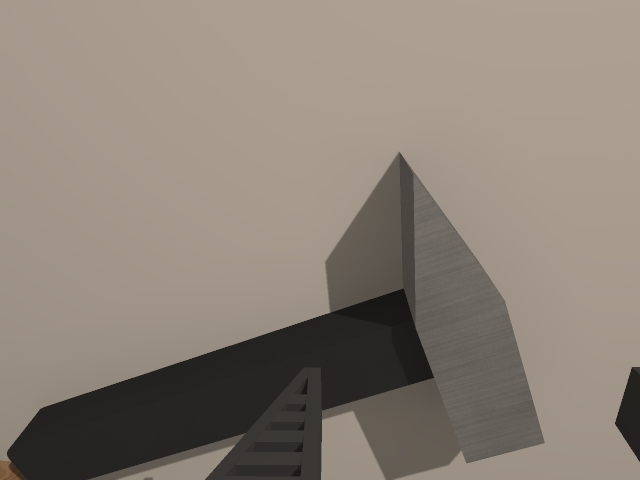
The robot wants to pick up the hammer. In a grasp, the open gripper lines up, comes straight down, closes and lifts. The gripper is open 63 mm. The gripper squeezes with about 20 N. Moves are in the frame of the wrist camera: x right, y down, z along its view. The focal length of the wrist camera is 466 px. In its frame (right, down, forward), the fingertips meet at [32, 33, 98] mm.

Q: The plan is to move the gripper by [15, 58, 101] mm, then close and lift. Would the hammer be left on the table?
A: Yes.
